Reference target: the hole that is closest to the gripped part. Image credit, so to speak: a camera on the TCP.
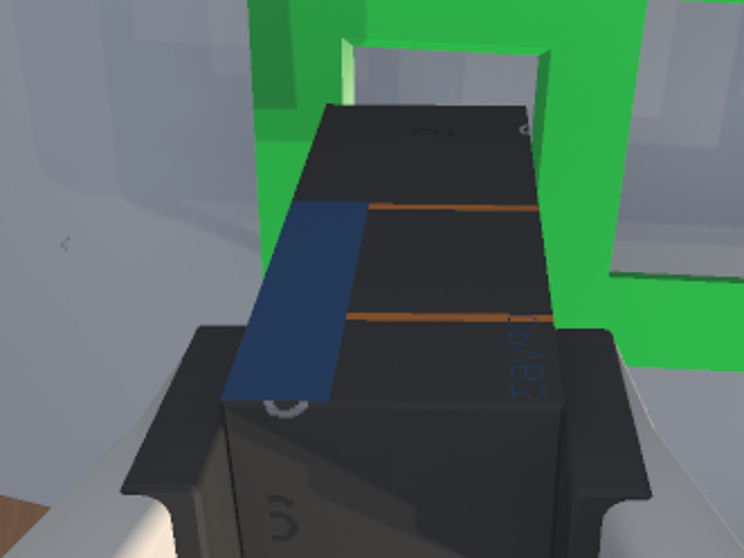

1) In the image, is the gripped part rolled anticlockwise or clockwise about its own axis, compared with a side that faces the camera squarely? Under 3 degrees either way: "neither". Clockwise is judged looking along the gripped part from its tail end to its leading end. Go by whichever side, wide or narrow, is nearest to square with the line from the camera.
Anticlockwise
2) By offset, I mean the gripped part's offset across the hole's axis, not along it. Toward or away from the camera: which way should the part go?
Toward the camera
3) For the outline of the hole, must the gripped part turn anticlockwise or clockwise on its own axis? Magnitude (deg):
Clockwise, 2 degrees
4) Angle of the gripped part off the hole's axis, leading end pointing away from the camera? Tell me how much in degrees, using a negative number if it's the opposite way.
0
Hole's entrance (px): (442,138)
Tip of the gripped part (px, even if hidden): (427,193)
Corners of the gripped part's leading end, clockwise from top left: (329,105), (523,107), (516,273), (339,271)
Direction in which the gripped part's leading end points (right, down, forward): [0.01, -0.46, 0.89]
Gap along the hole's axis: 21 mm
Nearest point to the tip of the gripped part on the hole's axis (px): (439,187)
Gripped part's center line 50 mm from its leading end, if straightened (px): (411,366)
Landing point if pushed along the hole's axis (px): (431,144)
